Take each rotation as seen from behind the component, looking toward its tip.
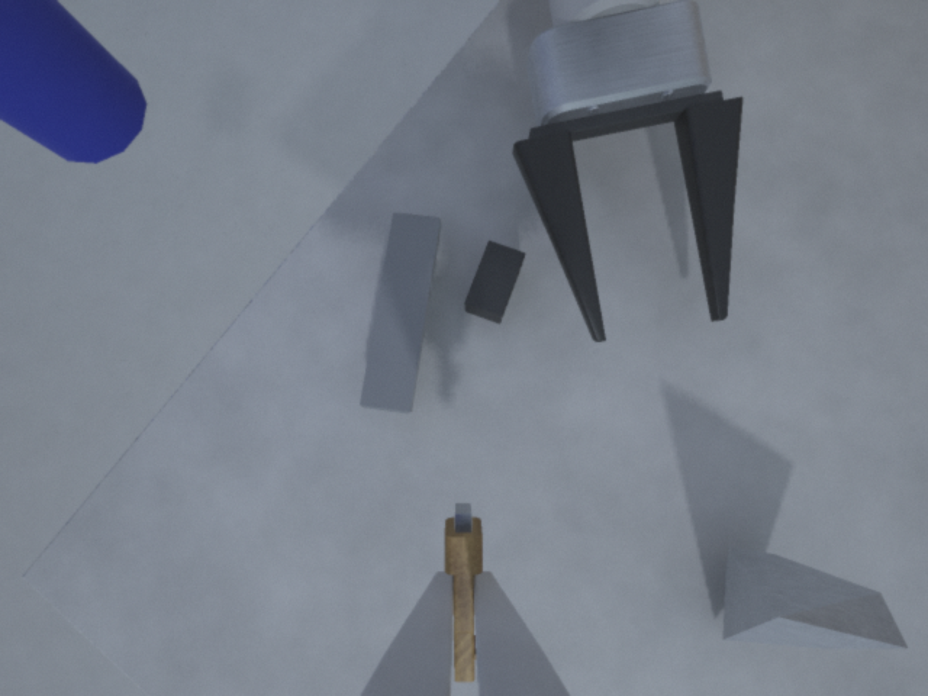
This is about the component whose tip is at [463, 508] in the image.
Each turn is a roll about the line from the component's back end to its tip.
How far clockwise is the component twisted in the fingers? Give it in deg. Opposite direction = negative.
0
